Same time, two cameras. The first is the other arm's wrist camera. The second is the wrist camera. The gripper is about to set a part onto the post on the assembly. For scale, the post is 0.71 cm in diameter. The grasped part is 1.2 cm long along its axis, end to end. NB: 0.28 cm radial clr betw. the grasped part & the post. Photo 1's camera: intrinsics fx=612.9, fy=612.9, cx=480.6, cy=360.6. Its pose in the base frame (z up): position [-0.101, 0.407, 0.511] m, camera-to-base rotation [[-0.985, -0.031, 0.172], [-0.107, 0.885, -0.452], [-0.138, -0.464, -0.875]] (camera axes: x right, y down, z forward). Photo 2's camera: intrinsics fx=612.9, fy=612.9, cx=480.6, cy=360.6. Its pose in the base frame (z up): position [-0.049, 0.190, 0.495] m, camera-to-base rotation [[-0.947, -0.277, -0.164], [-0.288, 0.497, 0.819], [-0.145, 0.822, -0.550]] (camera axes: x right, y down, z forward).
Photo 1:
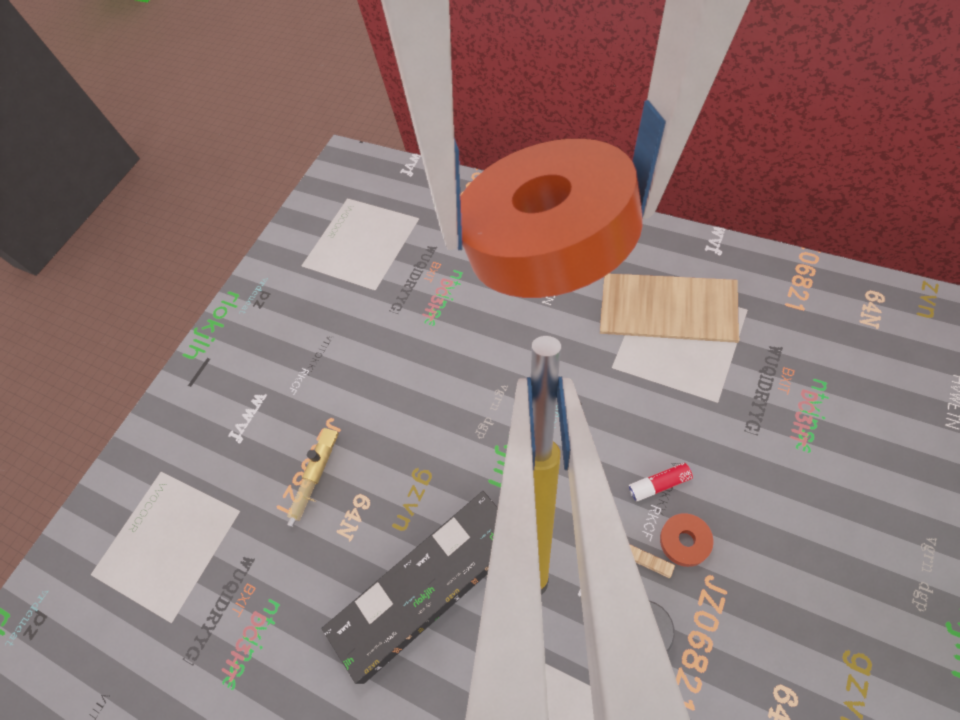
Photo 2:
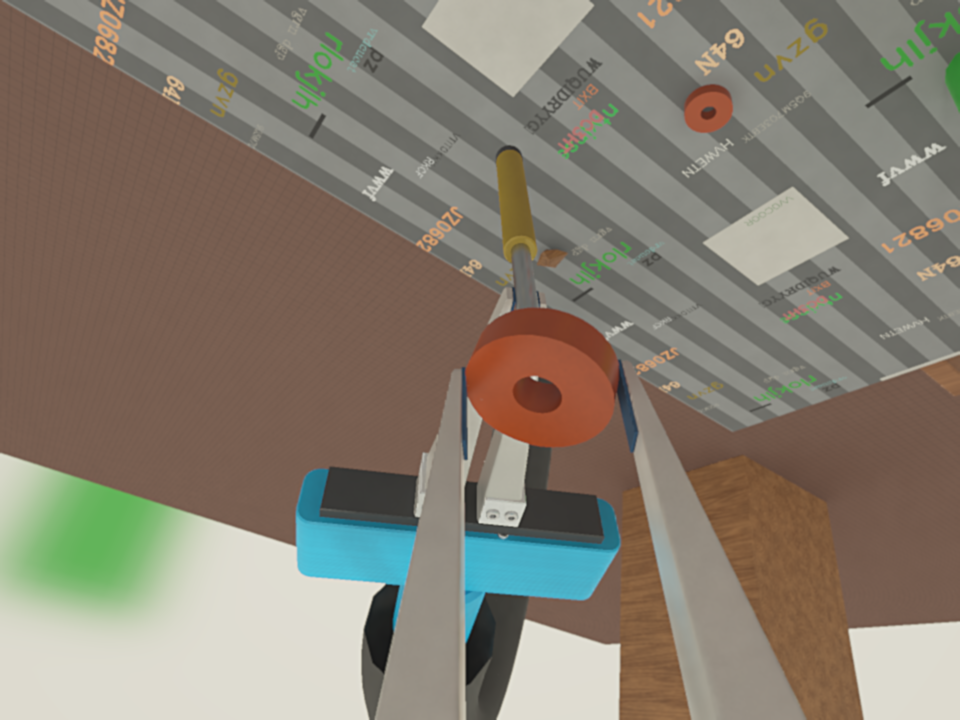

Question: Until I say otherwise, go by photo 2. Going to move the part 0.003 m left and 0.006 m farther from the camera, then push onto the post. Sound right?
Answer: No. Tilt the part's rear end 16 degrees right, pivoting on its leading end. Then make that move, and guide it straight on.
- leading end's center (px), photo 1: (553, 236)
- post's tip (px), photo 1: (546, 345)
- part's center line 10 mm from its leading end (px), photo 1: (543, 199)
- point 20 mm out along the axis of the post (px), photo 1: (550, 280)
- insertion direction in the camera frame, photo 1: [0.03, 0.71, 0.71]
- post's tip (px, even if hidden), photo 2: (529, 323)
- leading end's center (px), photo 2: (545, 365)
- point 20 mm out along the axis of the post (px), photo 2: (534, 366)
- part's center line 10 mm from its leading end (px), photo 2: (538, 391)
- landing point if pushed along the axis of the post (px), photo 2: (537, 306)
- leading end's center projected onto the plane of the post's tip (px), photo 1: (547, 327)

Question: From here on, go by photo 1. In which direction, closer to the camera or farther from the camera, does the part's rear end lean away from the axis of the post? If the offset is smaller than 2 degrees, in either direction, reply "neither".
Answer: closer

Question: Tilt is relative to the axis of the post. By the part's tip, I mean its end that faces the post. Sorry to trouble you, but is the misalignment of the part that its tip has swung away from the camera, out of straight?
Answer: Yes
